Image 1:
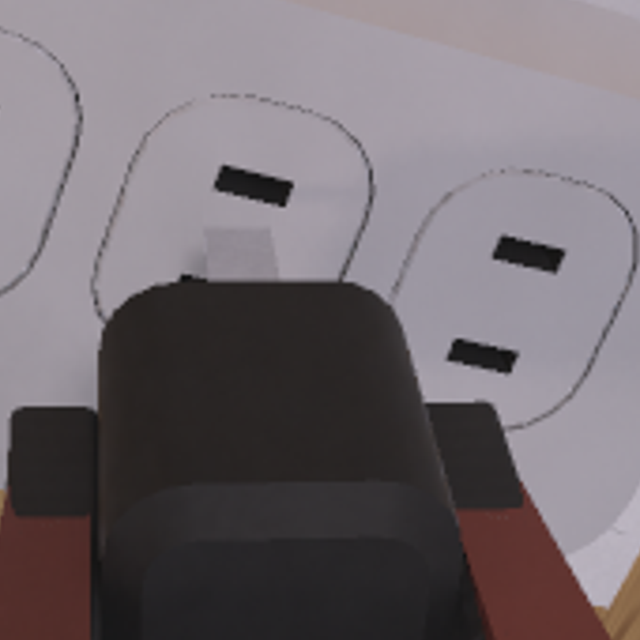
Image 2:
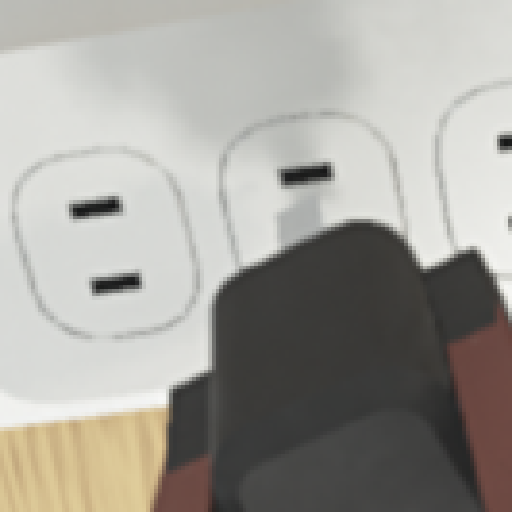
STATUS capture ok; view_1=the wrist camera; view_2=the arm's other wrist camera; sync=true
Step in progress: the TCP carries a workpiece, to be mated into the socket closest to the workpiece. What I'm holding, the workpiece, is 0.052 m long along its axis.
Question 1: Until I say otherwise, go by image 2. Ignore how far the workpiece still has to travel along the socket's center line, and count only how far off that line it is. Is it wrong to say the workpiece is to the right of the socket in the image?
No

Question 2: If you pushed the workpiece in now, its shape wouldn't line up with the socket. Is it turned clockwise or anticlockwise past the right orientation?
It's turned anticlockwise past it.

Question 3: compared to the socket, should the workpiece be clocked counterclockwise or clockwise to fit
clockwise

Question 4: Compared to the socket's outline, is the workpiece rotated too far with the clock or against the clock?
against

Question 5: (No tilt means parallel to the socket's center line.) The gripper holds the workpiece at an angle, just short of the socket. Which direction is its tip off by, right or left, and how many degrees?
Left, 3 degrees

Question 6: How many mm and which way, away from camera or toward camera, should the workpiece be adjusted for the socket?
0.8 mm away from the camera.

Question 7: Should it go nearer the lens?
No
